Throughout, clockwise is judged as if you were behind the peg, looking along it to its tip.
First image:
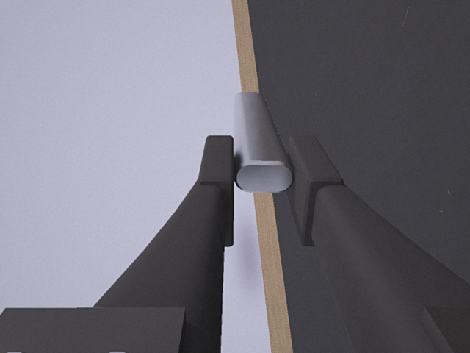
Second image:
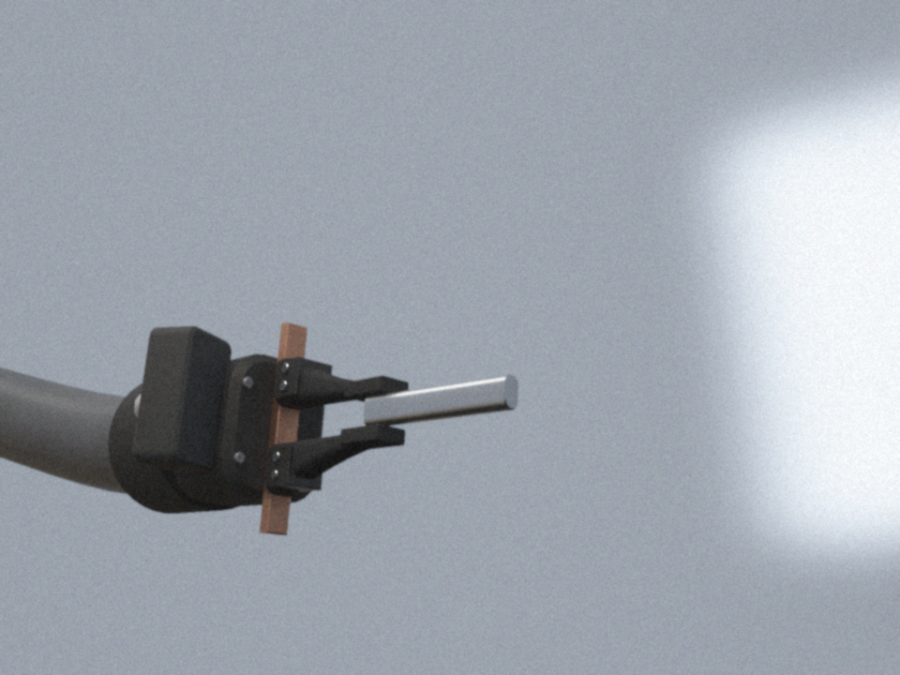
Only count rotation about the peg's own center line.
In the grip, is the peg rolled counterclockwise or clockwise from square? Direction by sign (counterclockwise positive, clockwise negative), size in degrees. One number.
-1

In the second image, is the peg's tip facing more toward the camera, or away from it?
Toward

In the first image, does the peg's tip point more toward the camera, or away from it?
Away
